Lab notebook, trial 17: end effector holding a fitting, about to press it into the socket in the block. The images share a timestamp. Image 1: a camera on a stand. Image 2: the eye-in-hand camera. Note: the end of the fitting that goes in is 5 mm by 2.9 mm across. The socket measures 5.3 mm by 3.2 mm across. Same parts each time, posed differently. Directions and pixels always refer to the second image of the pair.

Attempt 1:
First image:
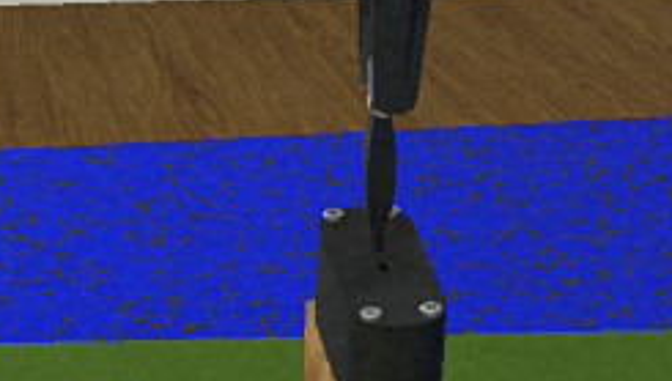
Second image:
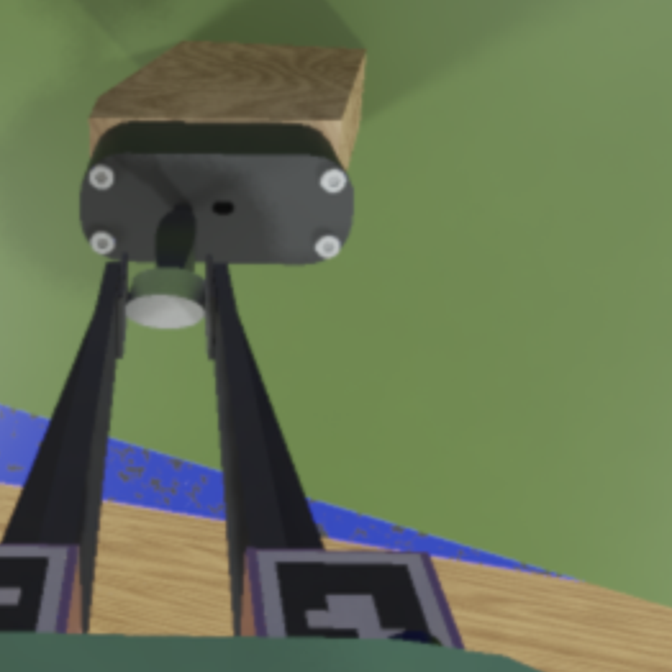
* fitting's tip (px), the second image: [183, 209]
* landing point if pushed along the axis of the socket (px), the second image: [183, 209]

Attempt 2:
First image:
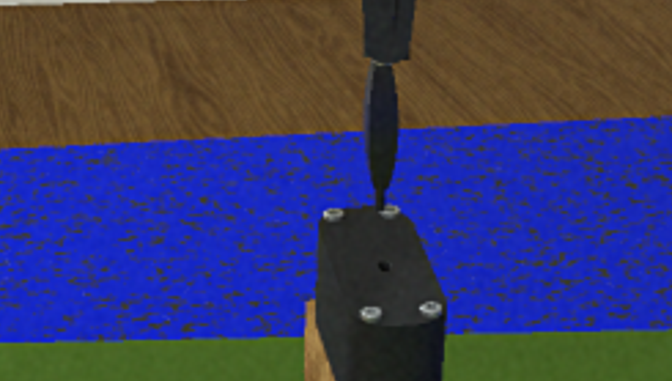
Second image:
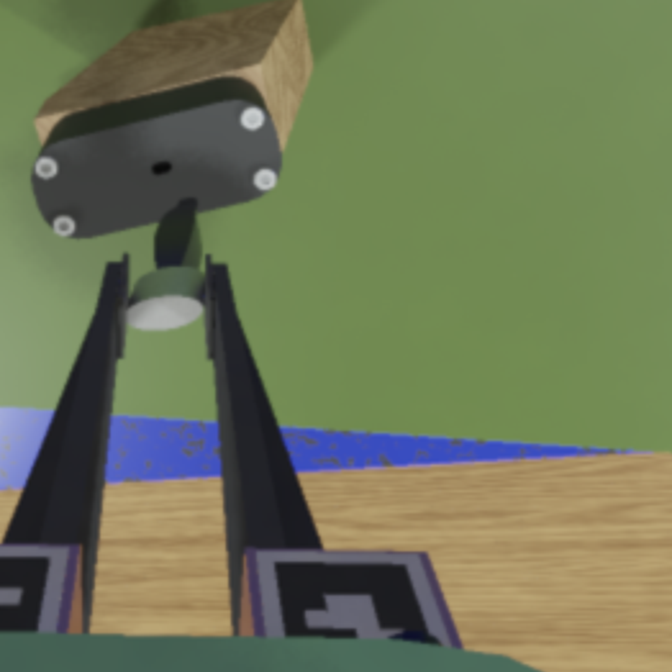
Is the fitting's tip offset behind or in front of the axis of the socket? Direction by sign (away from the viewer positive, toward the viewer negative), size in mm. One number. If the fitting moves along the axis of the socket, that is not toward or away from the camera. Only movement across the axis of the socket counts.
2
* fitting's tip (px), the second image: [188, 203]
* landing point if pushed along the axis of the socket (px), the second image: [186, 175]
